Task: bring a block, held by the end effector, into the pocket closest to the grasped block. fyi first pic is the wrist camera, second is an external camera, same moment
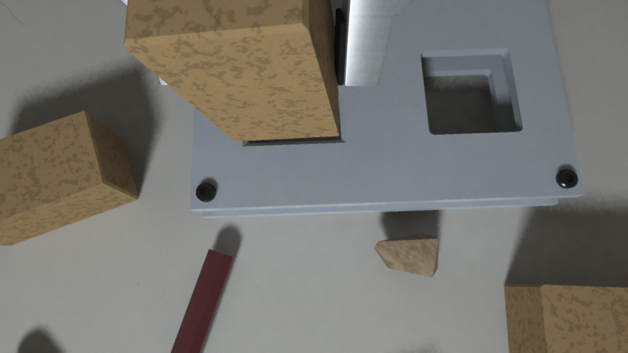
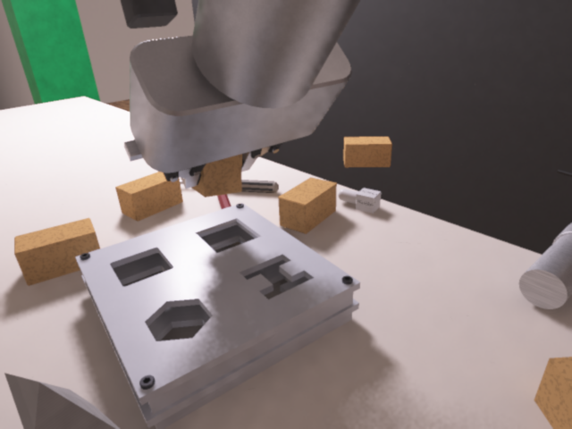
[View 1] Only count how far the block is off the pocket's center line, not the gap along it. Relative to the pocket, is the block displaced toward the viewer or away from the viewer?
Toward the viewer

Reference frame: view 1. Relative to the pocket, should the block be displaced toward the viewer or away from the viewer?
Away from the viewer

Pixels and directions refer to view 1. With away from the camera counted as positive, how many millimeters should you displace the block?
12.8 mm

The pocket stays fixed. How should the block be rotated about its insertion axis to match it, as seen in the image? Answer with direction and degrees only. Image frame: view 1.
counterclockwise 2 degrees

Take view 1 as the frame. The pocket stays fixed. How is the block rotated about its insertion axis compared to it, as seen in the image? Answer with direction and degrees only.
clockwise 2 degrees

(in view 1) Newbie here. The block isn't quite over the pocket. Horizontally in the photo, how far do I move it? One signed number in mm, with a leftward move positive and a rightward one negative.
-1.7 mm

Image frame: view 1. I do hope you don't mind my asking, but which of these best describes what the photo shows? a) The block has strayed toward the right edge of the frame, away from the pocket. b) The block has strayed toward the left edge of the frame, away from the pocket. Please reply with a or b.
b

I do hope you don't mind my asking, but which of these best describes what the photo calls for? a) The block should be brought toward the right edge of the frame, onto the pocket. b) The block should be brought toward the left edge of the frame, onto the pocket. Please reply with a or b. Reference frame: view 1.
a

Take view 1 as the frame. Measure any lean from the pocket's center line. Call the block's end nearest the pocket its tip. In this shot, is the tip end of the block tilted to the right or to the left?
It's tilted to the right.

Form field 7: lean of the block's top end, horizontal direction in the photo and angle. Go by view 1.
Left, 8°

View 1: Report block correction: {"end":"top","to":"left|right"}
{"end":"top","to":"right"}

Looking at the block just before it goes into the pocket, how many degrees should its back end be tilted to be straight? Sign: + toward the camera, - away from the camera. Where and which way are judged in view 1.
-2°

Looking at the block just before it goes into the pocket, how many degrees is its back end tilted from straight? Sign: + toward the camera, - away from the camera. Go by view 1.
+2°
